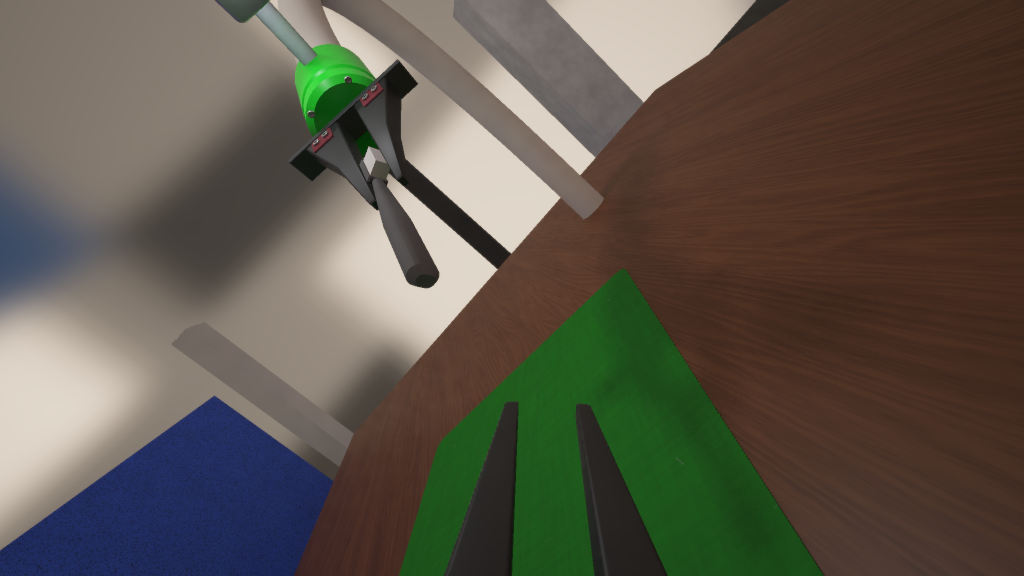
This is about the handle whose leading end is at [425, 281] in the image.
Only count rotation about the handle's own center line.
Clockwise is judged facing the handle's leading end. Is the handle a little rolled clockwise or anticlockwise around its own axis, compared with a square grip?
anticlockwise
